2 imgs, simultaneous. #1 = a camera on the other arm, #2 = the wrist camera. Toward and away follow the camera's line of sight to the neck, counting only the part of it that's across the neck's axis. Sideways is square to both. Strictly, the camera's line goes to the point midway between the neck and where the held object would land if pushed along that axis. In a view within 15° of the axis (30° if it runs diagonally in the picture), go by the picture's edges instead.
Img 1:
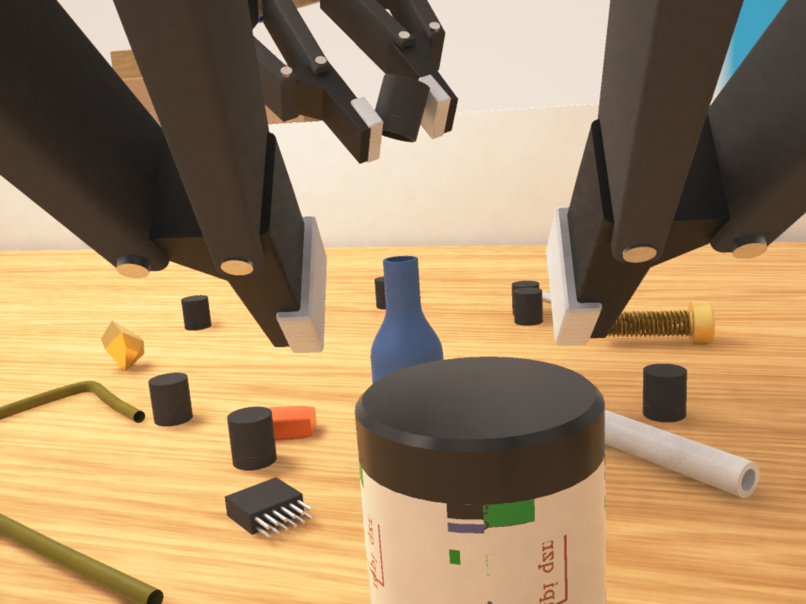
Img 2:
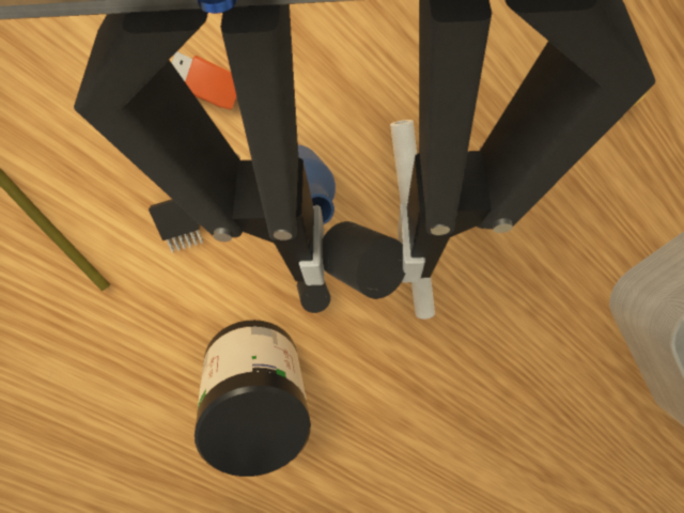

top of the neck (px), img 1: x=400, y=258
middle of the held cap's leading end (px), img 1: x=392, y=135
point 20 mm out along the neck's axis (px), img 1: x=397, y=210
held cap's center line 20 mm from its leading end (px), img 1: x=406, y=86
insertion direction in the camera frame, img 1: [0.07, 0.97, 0.24]
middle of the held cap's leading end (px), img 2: x=343, y=249
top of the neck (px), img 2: x=317, y=210
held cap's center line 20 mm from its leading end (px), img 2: x=380, y=267
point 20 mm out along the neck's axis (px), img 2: x=325, y=224
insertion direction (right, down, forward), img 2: [-0.20, -0.37, 0.91]
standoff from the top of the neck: 49 mm
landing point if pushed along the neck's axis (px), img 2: x=319, y=207
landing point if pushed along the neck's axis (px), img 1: x=401, y=258
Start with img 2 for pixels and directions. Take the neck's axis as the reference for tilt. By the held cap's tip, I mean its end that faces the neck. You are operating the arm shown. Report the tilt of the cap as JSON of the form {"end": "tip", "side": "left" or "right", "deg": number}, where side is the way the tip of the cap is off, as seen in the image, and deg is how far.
{"end": "tip", "side": "left", "deg": 20}
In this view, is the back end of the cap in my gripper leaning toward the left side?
No
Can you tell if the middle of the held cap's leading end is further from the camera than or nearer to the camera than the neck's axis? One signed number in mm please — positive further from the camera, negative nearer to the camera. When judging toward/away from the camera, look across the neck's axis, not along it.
0
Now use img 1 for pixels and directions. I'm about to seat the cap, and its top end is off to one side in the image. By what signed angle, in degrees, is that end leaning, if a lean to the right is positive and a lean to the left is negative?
19°
